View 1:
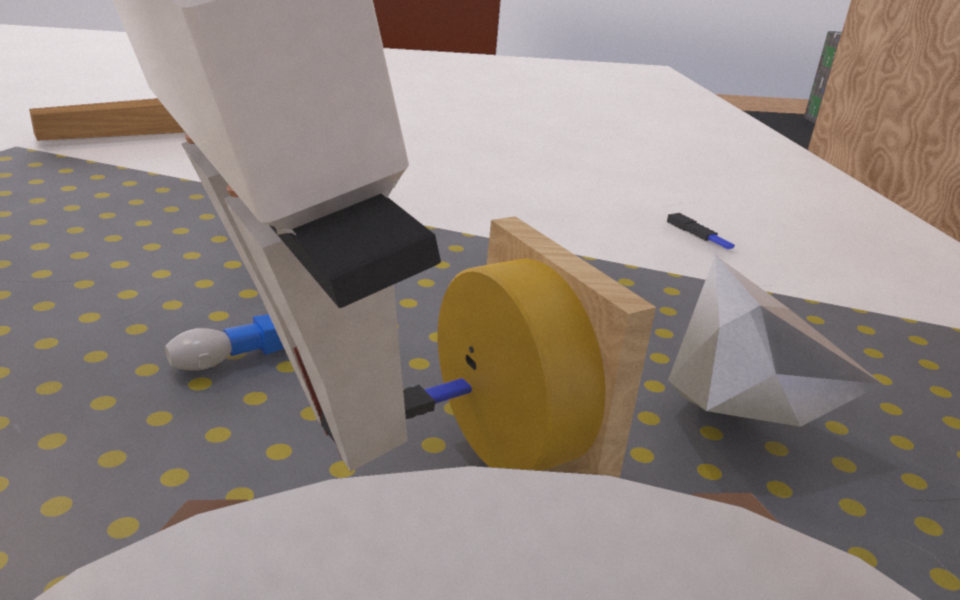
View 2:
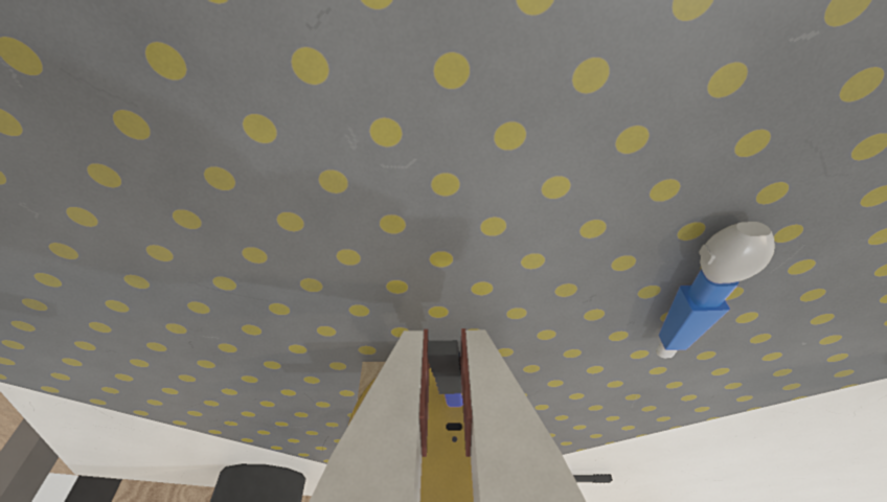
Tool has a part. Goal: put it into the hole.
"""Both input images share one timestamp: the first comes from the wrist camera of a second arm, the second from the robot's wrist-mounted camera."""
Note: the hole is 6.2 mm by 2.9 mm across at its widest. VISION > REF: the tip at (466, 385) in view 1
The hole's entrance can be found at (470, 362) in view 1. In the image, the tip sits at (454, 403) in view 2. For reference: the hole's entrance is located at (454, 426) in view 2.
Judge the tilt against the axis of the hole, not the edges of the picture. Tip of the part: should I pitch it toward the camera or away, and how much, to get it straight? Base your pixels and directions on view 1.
Toward, 5.8°
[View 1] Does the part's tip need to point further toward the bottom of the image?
Yes
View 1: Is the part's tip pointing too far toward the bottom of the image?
No
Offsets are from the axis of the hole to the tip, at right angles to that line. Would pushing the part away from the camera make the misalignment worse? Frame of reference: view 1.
Yes
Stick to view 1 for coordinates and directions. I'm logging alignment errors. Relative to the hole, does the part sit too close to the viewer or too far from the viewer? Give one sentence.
It sits too far from the viewer.
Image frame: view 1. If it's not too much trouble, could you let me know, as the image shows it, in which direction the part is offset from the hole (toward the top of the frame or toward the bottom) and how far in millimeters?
Toward the bottom of the frame, 6.0 mm
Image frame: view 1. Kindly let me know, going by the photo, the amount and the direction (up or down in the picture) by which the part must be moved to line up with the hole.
Up, 6.0 mm
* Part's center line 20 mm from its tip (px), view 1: (407, 403)
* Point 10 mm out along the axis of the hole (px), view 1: (439, 370)
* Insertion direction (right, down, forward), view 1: [0.86, -0.18, 0.49]
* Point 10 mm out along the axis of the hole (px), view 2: (454, 415)
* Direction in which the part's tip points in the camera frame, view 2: [0.11, 0.65, 0.75]
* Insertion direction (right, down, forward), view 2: [0.02, 0.69, 0.73]
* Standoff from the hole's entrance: 0.6 mm
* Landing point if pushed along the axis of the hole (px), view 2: (454, 403)
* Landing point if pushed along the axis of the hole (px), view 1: (468, 384)
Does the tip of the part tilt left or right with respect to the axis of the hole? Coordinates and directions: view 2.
Right
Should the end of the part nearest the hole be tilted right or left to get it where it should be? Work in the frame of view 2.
left
